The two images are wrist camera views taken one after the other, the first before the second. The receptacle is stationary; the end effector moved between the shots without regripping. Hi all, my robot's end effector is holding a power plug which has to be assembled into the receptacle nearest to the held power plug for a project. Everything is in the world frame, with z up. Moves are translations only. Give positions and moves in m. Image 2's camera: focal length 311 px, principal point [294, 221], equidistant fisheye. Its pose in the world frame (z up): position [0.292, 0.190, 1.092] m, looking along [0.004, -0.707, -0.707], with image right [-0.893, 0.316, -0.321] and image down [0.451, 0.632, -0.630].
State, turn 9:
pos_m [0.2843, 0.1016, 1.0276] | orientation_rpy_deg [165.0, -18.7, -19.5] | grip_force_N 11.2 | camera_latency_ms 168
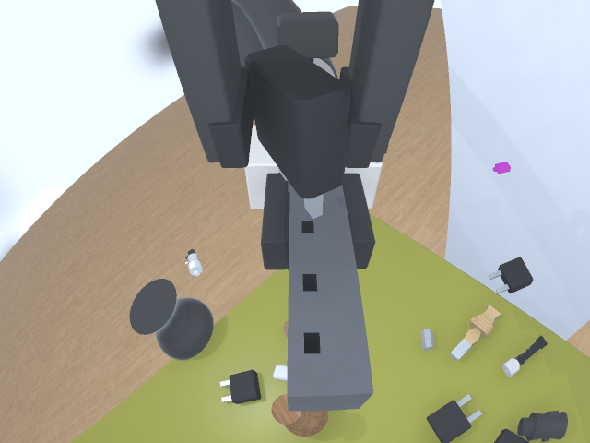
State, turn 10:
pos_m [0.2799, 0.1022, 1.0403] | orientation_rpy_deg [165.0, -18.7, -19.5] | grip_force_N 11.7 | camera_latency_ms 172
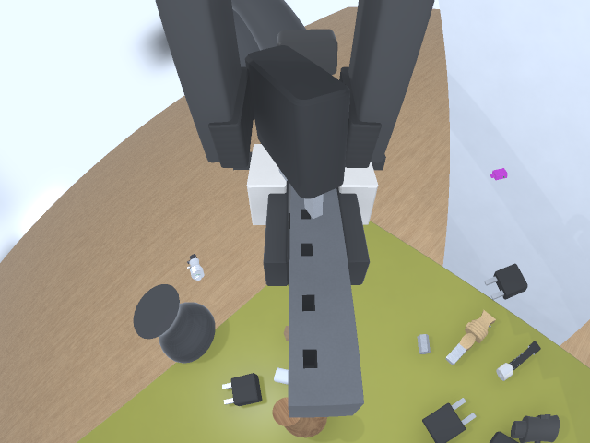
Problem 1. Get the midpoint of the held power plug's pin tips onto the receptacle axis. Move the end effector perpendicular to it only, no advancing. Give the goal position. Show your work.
Now at [0.2799, 0.1022, 1.0403]
Move by [-0.0037, -0.0015, -0.0012]
x: 0.2799 - 0.0037 = 0.2762
y: 0.1022 - 0.0015 = 0.1007
z: 1.0403 - 0.0012 = 1.0391
=> [0.2762, 0.1007, 1.0391]

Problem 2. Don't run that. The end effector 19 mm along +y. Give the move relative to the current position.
[0.0000, 0.0190, 0.0000]
